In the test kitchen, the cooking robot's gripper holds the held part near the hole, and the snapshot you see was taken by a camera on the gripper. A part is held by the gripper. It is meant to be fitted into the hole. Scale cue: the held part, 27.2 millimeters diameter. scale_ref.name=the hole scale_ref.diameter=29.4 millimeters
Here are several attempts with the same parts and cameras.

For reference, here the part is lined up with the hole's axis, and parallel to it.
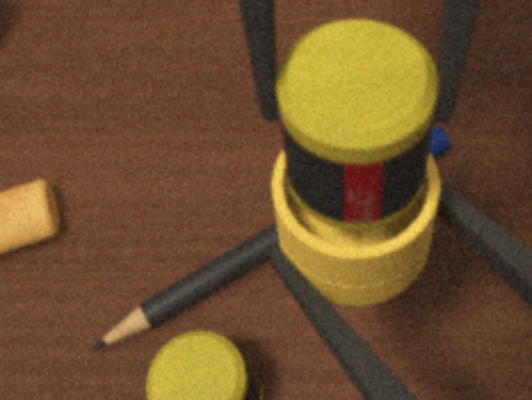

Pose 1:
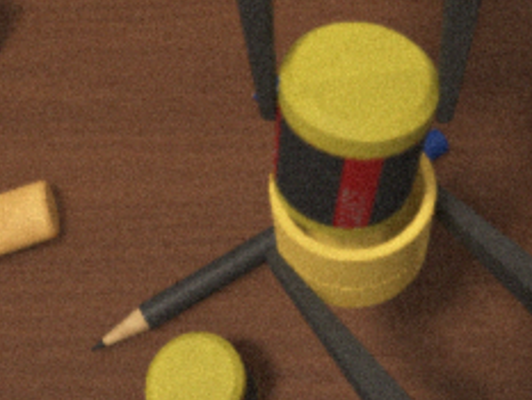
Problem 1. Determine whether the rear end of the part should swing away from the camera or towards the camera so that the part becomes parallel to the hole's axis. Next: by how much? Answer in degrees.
towards, 6°
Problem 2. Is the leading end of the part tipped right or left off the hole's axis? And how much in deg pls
left, 7°
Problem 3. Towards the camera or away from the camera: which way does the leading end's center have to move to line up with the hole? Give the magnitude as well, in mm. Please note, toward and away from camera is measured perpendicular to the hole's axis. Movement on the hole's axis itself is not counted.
away, 2.6 mm

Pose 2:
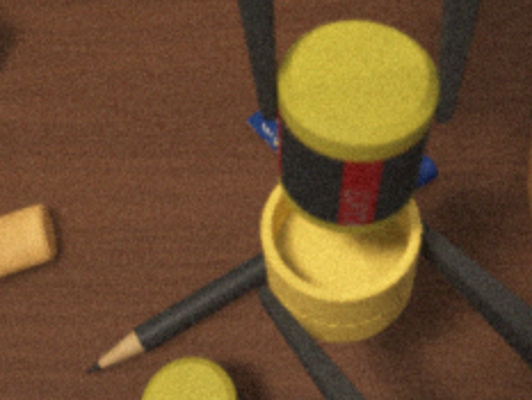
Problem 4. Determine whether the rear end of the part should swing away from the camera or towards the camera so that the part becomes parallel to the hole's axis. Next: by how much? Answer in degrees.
towards, 3°
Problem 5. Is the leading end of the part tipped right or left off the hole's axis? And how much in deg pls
left, 3°
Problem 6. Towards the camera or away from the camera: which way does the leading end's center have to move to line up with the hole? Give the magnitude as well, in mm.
towards, 2.4 mm

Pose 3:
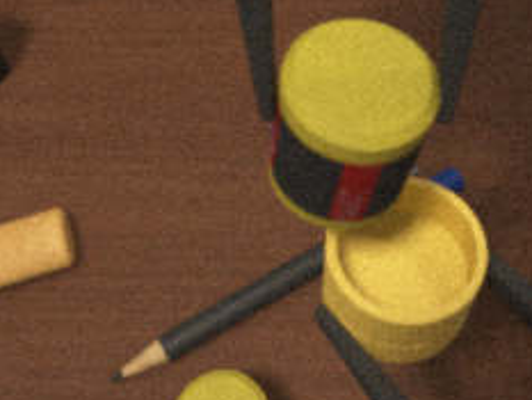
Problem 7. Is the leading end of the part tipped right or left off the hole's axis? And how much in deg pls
left, 6°
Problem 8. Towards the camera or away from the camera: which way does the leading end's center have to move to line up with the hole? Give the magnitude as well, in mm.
towards, 5.8 mm

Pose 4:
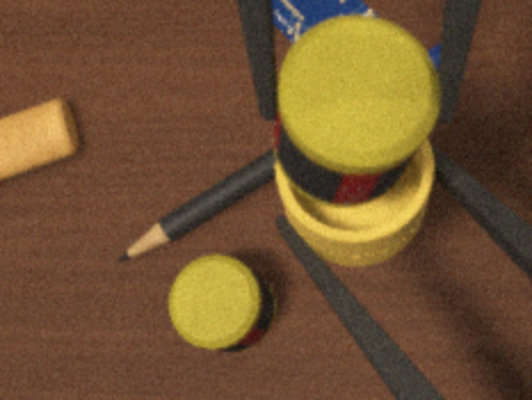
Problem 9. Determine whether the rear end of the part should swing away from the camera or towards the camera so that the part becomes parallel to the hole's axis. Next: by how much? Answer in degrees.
away, 3°
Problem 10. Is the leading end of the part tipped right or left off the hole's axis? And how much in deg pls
left, 8°
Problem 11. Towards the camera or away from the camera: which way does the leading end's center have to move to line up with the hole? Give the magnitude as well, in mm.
towards, 0.4 mm

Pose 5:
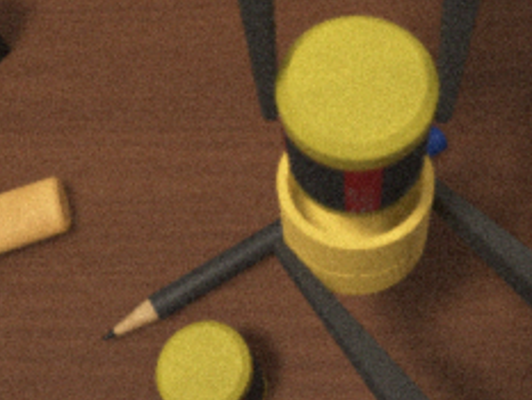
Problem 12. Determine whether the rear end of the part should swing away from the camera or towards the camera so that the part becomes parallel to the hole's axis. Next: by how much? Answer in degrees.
away, 9°
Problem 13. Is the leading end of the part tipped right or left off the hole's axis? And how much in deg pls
0°
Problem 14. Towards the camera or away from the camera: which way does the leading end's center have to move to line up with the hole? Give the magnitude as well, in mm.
away, 2.9 mm

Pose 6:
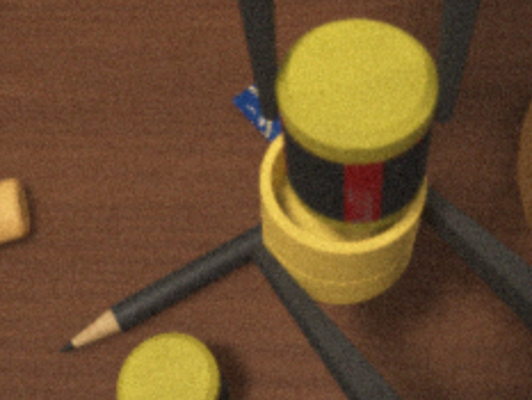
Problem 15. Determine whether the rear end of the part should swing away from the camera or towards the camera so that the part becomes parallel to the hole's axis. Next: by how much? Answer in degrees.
away, 2°
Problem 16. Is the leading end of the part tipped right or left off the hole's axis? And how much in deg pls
right, 3°
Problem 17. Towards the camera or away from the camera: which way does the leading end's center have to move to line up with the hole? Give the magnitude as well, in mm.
away, 0.9 mm

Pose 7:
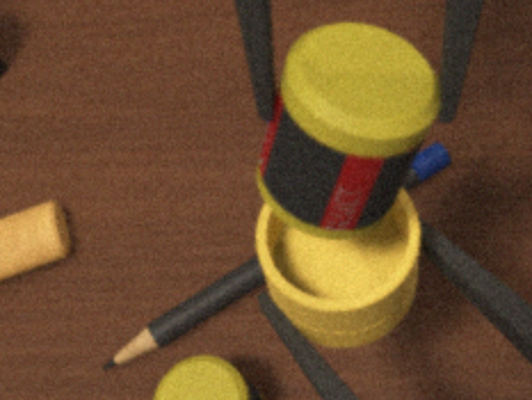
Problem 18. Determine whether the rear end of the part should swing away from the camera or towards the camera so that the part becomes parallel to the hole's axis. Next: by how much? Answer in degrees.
towards, 9°
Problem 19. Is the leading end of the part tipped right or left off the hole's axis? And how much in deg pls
left, 18°
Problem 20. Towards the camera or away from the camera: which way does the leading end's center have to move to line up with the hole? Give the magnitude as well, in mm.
towards, 3.7 mm
